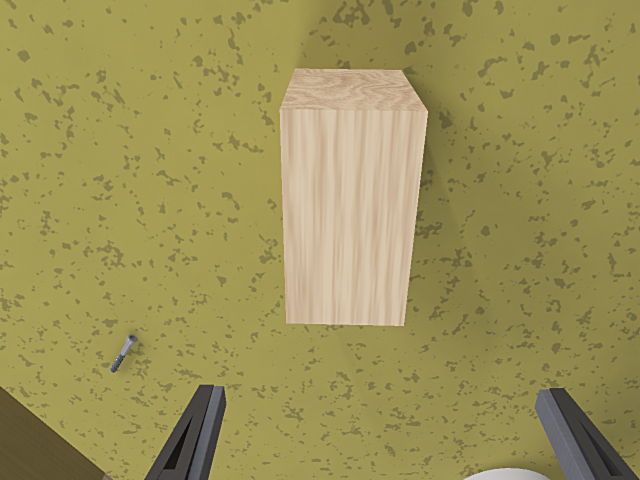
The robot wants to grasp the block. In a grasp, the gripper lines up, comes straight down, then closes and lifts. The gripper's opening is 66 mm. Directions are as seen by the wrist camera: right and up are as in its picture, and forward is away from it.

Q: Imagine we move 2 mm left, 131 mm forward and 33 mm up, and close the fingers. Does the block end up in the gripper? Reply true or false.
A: true

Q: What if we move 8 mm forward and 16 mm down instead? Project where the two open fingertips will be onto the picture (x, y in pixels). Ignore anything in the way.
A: (232, 453) and (521, 457)
